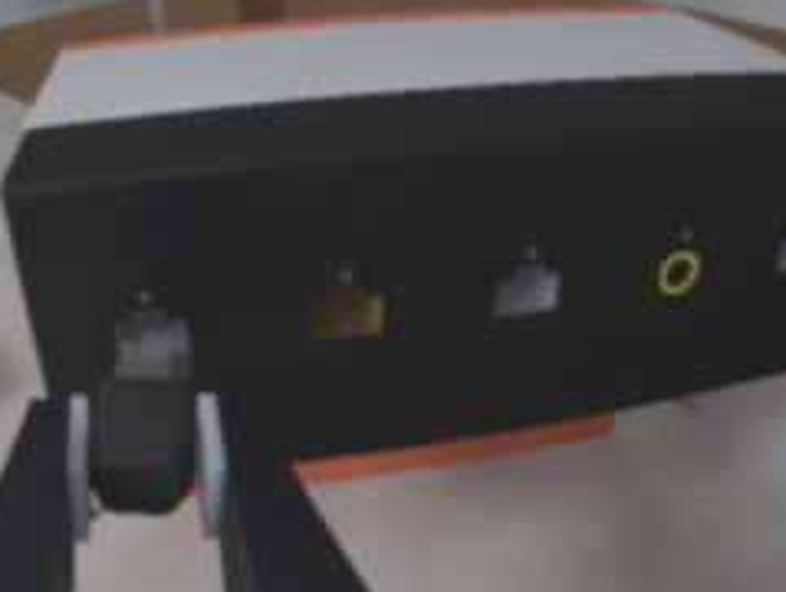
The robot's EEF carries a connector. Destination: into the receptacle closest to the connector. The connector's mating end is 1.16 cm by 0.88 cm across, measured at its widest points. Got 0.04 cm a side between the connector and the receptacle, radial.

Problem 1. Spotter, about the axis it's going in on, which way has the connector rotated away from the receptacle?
Clockwise

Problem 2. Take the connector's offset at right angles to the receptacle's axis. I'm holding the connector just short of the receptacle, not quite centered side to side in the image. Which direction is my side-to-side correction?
Leftward.

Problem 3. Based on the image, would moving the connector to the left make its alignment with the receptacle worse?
No

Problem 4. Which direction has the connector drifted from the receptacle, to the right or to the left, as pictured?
It has drifted to the right.

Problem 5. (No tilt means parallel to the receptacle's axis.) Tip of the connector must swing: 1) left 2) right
1

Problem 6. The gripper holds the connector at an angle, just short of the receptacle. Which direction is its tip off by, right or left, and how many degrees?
Right, 4 degrees

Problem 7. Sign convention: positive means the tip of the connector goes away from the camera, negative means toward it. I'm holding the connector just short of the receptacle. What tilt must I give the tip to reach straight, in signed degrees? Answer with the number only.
-5

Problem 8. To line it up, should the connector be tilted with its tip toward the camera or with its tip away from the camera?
Tilt it 5° with its tip toward the camera.

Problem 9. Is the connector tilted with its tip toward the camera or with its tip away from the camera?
It's tilted 5° with its tip away from the camera.
